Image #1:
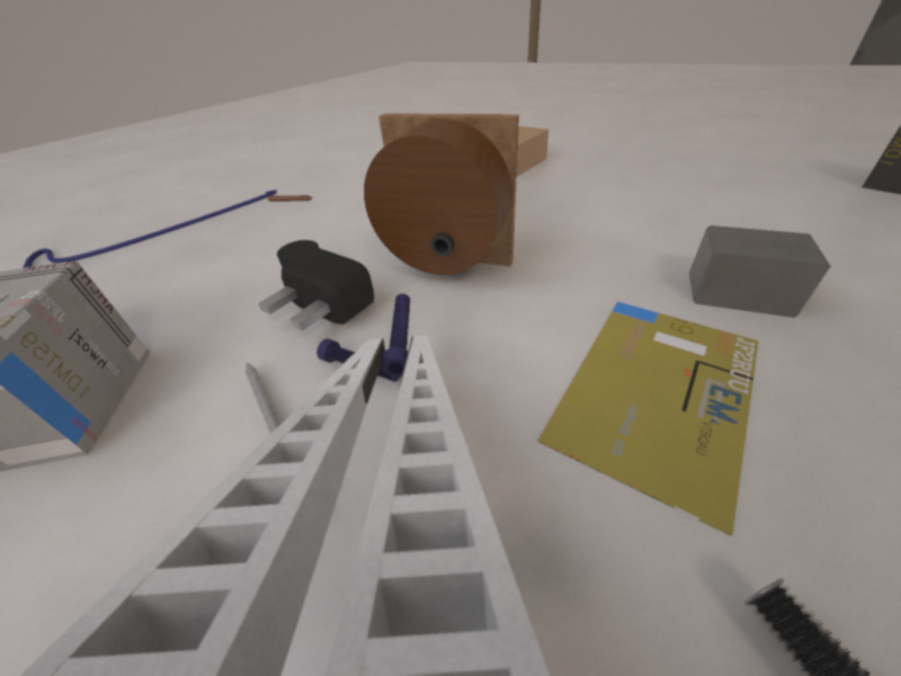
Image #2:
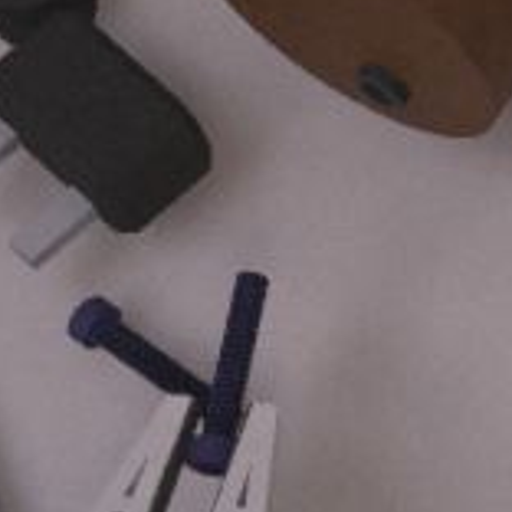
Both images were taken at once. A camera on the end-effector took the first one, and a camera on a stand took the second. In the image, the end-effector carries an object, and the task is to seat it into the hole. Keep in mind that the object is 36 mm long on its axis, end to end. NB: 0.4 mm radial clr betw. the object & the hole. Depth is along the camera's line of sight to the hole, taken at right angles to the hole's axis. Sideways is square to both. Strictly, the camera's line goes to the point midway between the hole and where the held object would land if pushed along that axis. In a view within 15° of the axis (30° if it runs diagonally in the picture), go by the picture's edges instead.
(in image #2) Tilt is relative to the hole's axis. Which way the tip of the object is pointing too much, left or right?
It points too much to the left.
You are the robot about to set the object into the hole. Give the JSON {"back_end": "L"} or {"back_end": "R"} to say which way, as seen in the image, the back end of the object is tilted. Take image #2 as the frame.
{"back_end": "R"}
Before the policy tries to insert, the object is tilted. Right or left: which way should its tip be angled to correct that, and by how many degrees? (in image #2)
Right, 20 degrees
